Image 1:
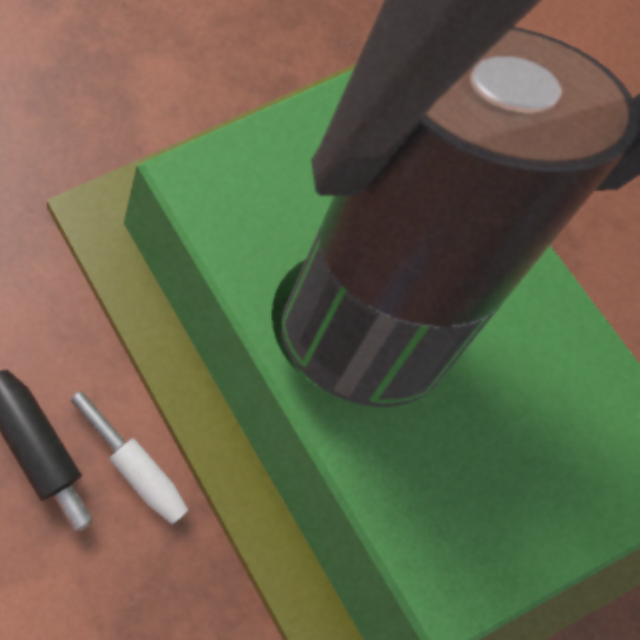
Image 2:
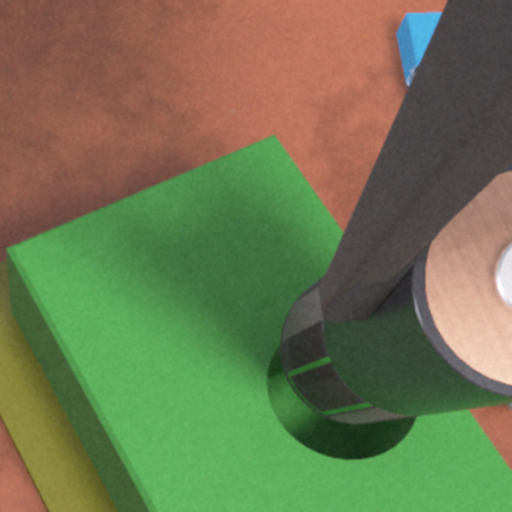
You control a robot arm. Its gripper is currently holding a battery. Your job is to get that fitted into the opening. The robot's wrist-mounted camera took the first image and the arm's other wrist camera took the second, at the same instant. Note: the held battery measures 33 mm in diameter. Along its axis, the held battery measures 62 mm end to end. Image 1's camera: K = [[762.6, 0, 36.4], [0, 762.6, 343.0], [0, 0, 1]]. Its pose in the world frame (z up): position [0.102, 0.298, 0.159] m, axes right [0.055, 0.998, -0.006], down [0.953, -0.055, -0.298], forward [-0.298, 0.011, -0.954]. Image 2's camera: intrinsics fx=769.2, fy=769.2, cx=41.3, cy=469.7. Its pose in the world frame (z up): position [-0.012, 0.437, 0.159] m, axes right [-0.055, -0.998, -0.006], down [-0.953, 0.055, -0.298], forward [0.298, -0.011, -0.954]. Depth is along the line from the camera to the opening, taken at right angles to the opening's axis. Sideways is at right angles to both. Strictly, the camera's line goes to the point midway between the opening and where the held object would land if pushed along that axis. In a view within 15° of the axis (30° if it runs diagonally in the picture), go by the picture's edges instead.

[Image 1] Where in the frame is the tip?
(361, 338)

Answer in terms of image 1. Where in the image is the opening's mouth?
(348, 321)

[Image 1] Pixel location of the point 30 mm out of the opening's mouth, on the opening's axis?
(412, 267)

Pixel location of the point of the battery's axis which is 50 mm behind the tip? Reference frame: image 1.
(476, 149)

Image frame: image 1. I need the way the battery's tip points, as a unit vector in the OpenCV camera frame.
[0.00, 0.57, 0.82]

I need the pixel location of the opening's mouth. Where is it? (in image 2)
(342, 388)

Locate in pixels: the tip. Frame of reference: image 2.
(356, 347)

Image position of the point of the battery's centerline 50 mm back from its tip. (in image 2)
(489, 295)

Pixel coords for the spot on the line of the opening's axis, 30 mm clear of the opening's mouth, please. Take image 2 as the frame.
(402, 322)

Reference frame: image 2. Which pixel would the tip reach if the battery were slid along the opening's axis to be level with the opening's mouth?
(343, 362)

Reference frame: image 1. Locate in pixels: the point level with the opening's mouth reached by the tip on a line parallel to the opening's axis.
(348, 349)

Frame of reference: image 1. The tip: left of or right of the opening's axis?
left

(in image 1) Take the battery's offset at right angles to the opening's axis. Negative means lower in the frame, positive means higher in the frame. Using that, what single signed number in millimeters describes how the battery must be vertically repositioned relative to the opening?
+6.3 mm

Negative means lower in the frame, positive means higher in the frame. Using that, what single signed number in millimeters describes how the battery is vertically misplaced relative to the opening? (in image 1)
-6.3 mm

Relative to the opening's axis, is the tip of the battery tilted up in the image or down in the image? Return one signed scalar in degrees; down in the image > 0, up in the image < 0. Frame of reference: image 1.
18

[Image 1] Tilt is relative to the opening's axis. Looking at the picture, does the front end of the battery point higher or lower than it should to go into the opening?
lower

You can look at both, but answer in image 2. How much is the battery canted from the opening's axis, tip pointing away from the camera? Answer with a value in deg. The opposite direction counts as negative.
13

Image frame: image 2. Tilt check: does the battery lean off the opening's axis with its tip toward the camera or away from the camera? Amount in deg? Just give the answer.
away, 13°

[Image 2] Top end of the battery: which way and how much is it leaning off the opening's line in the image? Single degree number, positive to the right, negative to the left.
12°

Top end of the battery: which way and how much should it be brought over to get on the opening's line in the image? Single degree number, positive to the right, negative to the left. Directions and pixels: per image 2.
-12°
